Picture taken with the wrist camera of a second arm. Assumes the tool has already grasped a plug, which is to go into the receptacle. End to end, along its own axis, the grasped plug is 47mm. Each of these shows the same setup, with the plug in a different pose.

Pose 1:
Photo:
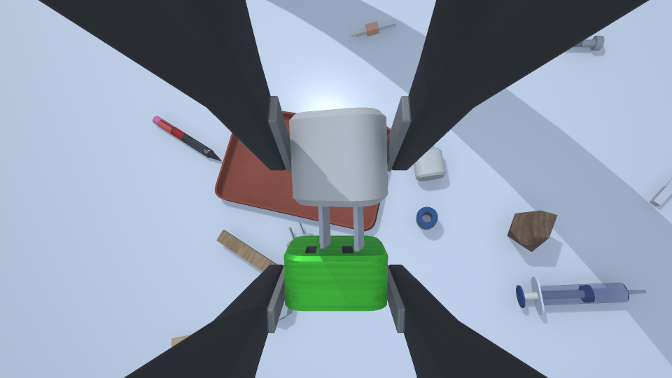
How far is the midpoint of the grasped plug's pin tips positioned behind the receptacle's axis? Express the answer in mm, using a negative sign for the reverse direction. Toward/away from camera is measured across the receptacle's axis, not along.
0.2
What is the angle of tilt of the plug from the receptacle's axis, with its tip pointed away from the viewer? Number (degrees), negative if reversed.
0
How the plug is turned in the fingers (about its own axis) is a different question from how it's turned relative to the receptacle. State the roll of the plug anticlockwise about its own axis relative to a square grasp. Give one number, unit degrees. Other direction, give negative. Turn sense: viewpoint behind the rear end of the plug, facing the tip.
-22
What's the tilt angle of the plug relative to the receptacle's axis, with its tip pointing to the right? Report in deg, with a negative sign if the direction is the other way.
2
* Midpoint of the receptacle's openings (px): (329, 249)
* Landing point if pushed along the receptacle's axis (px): (342, 249)

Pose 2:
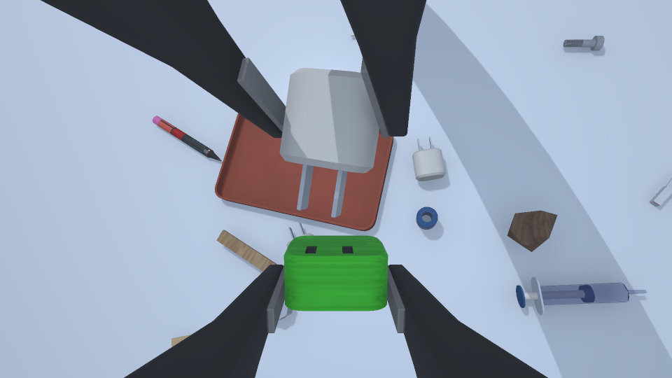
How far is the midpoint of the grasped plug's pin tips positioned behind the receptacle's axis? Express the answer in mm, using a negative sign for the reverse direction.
1.8
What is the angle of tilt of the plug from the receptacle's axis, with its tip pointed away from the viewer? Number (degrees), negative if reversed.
-1
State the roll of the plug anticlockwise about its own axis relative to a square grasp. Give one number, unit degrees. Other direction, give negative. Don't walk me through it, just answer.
0
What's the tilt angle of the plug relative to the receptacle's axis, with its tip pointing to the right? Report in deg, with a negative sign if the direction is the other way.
-9
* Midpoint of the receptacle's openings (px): (329, 249)
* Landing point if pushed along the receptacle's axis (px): (318, 248)

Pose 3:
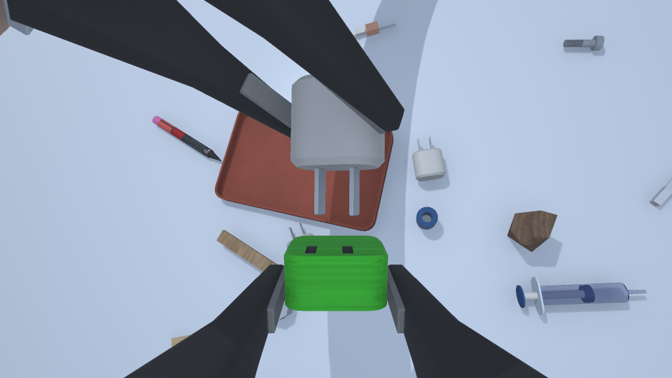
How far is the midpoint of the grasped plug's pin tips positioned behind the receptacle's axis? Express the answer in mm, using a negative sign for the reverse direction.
-0.2
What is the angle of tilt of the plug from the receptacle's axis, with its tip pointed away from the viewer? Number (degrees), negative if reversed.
-9
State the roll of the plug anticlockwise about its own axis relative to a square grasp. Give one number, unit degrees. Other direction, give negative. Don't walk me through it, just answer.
28
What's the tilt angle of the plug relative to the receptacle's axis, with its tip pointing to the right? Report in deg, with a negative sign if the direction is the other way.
-1
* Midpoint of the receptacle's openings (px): (329, 249)
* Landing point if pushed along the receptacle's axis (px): (336, 249)

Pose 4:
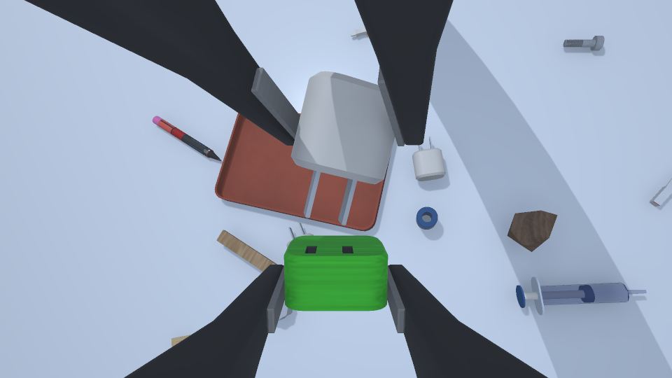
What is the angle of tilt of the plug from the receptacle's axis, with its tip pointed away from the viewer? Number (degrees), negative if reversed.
-1
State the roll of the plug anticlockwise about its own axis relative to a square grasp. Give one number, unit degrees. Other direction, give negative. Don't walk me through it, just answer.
31
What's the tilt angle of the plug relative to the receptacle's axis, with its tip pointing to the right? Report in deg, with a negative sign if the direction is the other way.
-14
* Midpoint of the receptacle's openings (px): (329, 249)
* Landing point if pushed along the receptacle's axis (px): (324, 249)
